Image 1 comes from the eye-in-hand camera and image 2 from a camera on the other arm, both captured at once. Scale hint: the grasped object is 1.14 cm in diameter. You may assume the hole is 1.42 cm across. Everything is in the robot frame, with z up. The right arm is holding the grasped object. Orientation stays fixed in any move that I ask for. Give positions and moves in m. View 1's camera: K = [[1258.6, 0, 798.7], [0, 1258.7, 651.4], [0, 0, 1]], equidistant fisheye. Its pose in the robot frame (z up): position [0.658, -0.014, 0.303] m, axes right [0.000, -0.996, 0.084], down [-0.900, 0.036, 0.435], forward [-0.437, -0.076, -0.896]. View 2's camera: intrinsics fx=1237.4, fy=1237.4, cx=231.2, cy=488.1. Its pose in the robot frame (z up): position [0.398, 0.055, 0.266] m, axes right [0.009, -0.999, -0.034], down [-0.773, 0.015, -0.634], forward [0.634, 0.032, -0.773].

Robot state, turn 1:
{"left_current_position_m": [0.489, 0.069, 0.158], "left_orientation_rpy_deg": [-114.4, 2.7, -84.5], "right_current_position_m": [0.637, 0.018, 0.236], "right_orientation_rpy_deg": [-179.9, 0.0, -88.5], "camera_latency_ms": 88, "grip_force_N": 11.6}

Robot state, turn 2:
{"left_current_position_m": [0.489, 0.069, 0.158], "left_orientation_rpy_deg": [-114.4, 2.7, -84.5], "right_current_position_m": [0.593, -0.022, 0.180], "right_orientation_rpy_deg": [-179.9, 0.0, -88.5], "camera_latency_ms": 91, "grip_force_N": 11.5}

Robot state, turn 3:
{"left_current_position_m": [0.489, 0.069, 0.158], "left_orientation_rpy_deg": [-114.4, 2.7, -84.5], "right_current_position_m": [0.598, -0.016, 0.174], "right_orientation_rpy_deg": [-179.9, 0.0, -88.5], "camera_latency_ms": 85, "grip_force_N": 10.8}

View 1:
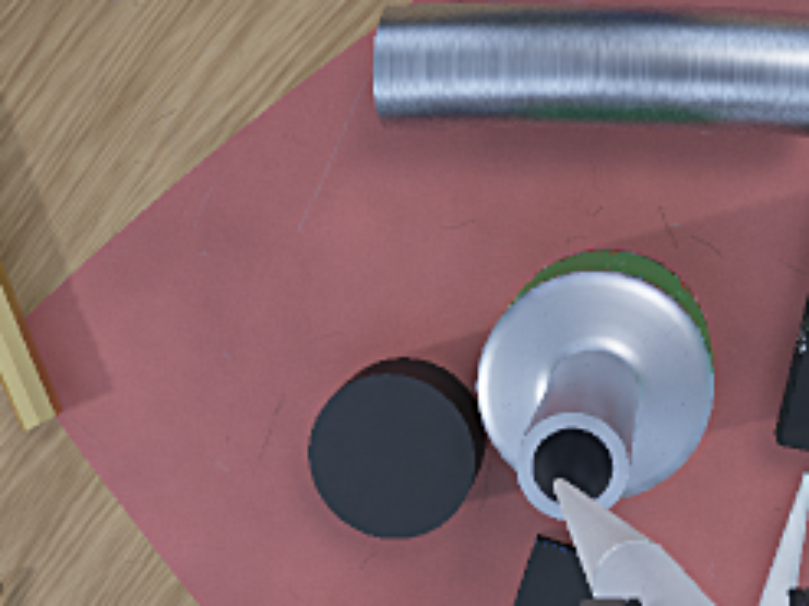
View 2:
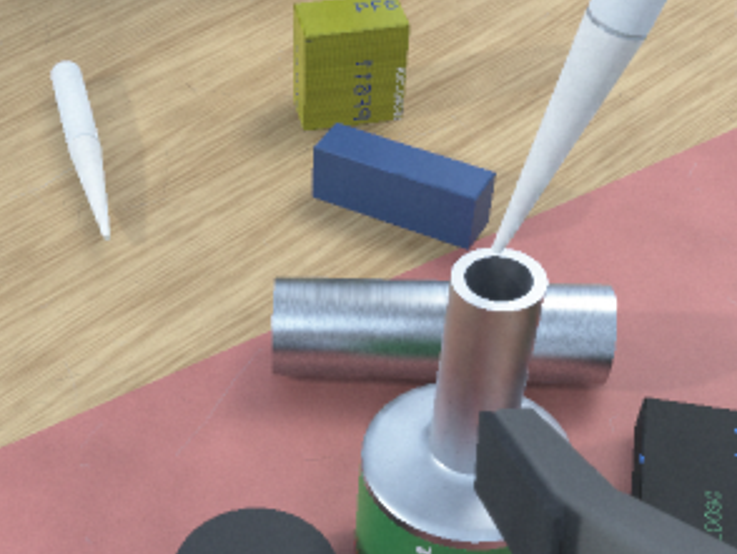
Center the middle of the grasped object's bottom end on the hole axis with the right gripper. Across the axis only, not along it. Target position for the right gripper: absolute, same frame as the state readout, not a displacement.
[0.599, -0.018, 0.174]
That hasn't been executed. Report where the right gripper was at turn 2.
[0.593, -0.022, 0.180]
